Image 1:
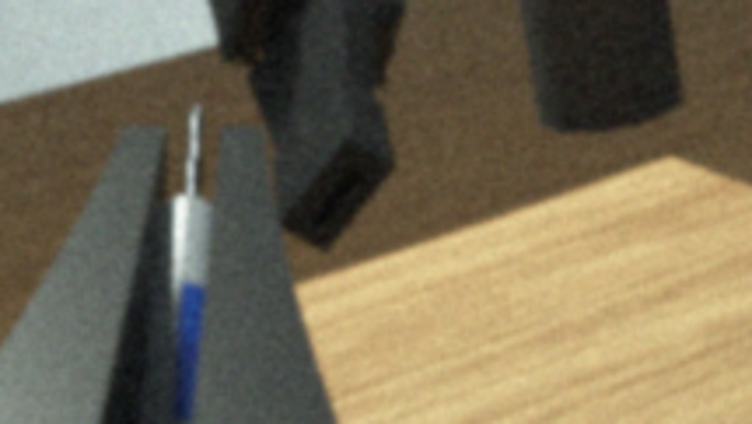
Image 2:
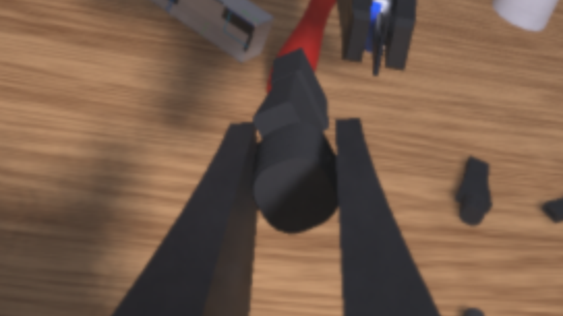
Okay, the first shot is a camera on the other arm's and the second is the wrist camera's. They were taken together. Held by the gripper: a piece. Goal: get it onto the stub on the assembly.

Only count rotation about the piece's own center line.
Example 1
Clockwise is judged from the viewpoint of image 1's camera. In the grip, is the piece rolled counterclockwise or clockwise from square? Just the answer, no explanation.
clockwise
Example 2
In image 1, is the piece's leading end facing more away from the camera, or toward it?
toward
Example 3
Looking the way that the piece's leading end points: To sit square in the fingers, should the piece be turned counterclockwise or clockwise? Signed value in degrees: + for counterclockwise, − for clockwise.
-22
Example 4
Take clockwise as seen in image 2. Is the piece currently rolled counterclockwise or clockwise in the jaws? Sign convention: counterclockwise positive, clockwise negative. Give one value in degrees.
22
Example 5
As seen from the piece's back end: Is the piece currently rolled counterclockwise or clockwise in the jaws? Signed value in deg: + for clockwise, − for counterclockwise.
-22
